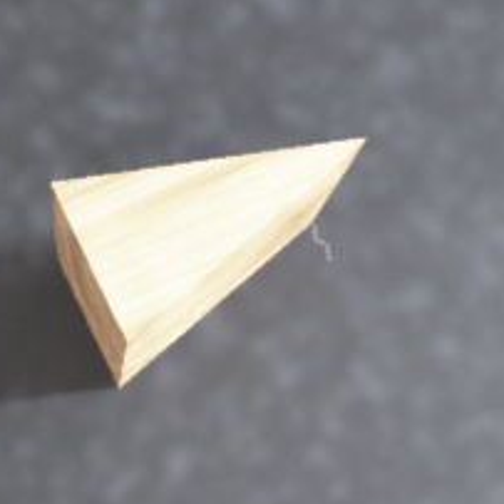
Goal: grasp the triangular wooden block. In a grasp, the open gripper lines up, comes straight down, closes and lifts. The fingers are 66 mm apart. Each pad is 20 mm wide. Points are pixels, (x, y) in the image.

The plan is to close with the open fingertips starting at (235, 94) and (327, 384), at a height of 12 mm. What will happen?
It's held firmly, and lifts cleanly.
